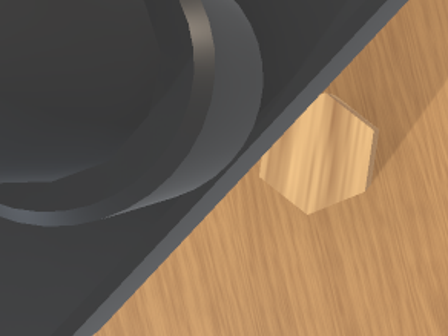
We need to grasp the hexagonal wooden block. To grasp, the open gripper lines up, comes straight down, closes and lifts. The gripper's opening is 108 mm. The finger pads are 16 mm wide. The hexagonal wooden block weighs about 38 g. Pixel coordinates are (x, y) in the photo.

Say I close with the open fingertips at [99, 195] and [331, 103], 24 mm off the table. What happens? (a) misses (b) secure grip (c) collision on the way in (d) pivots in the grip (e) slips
c
